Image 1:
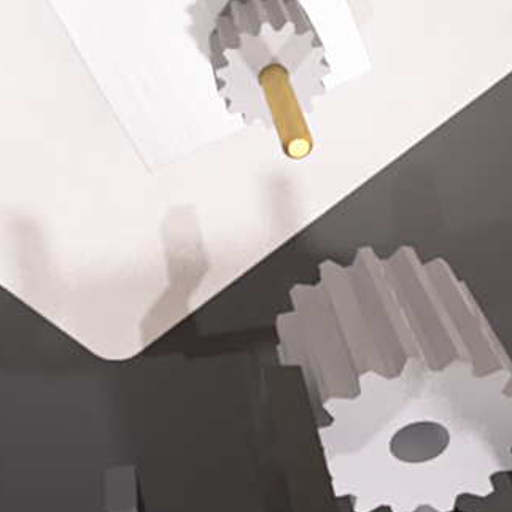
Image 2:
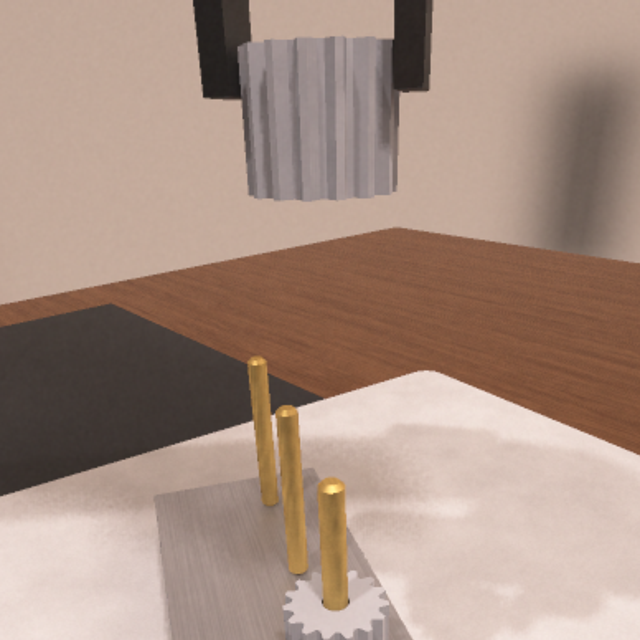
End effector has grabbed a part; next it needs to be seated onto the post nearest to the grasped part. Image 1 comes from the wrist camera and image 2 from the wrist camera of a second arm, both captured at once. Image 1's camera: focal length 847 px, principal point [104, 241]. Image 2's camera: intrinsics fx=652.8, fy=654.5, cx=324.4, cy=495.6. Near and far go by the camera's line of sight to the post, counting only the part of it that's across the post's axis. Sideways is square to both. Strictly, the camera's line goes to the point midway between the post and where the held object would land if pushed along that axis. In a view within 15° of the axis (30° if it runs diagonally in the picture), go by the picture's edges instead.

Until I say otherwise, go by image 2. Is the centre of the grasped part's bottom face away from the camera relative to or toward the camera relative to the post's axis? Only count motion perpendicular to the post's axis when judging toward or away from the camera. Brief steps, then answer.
Image 2: leading end at [322, 192], post at [330, 481]
Image 1: leading end at [371, 325], post at [298, 148]
Let g be the gap along the axis, d the offset away from image 2's camera, and s the offset to the right in image 2
s ≈ 0.6 mm
In image 2 it looks 54.4 mm out along the axis: 0.87 g + 0.5 d = 54.4
In image 1 it looks 27.9 mm out along the axis: 0.5 g - 0.85 d + 0.17 s = 27.9
Solving: g = 60.8 mm, d = 3.0 mm
=> Away
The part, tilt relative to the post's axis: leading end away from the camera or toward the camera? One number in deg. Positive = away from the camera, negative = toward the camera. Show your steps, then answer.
If it were straight, the part would be seen about 83° from end-on
It's seen about 85° from end-on
Its rear end leans 85 - 83 = 2° away from the camera, so its leading end points toward the camera
=> -2
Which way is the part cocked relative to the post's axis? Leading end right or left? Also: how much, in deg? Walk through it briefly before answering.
Leading end at [322, 192]
20 mm back along its center line: [319, 66]
If it were straight, that would be at [318, 66]
The difference has a component of 1.7 px right
At about 5.76 px/mm, that's 1.7 / 5.76 = 0.3 mm
Its rear end leans asin(0.3 / 20) = 1° that way, so its leading end points left
=> Left, 1°
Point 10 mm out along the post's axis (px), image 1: [307, 171]
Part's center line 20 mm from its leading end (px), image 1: [412, 424]
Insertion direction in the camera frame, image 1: [0.02, -0.56, 0.83]
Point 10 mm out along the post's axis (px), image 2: [329, 442]
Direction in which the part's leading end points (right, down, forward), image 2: [0.02, 0.87, 0.50]
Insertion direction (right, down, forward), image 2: [0.04, 0.85, 0.52]
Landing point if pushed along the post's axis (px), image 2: [333, 474]
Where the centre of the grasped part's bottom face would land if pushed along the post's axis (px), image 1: [300, 134]
